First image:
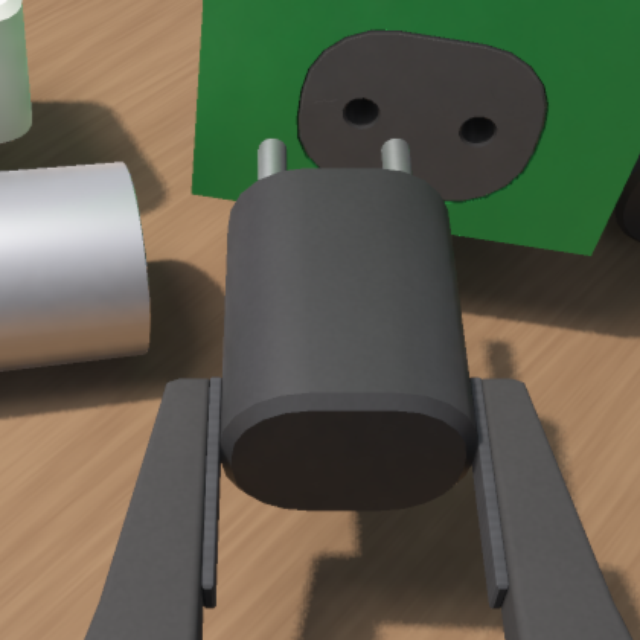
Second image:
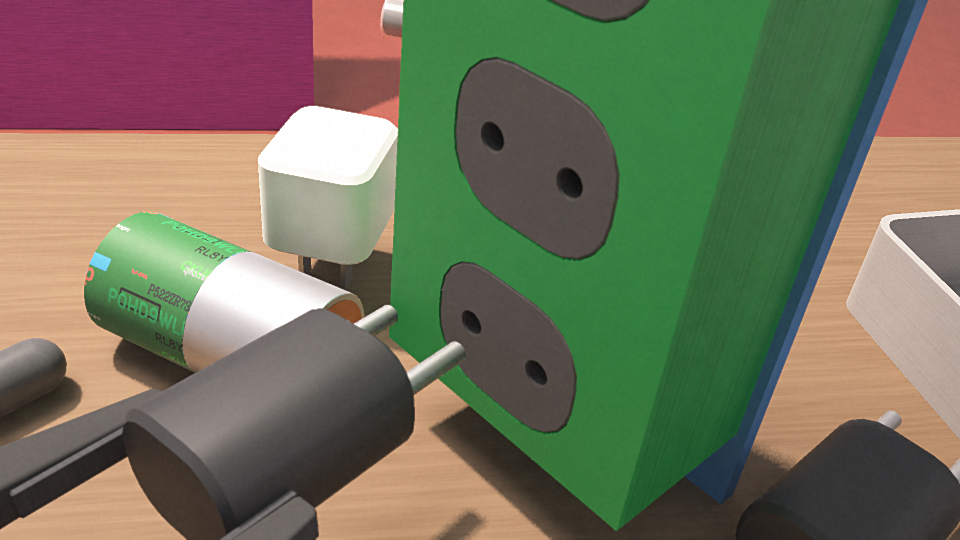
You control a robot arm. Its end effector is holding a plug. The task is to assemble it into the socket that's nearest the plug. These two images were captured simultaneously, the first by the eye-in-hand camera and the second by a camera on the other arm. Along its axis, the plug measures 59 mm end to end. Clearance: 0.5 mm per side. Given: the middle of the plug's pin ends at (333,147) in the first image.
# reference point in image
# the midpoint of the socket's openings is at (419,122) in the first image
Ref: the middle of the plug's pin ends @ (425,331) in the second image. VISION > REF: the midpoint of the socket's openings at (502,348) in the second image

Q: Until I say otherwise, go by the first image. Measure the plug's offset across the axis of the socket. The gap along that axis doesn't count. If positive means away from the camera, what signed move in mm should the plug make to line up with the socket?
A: +1.8 mm
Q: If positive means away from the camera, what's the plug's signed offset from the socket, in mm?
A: -1.8 mm
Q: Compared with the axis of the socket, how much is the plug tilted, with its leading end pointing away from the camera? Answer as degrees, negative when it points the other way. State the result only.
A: -0.6
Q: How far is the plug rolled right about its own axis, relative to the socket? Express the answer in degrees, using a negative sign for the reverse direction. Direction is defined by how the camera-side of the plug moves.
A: -6.3
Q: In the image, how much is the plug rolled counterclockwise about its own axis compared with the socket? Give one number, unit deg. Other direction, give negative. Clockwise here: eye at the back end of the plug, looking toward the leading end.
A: +6.3
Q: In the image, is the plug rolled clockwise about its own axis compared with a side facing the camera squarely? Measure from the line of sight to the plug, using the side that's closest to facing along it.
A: yes
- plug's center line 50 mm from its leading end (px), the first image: (345,404)
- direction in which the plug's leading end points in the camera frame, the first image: [0.00, -0.81, 0.58]
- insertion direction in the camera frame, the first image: [0.10, -0.80, 0.59]
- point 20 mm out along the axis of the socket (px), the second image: (427,390)
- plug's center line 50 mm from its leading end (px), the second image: (221,461)
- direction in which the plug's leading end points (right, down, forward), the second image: [0.66, -0.41, 0.64]
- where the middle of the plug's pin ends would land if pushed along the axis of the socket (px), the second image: (459,313)
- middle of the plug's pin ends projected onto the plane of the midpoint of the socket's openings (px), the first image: (338,109)
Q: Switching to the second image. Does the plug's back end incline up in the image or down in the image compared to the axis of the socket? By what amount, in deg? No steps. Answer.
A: down, 4.6°
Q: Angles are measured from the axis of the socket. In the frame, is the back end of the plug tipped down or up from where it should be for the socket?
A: down
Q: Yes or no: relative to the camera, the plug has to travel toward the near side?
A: Yes
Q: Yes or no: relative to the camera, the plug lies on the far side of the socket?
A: Yes
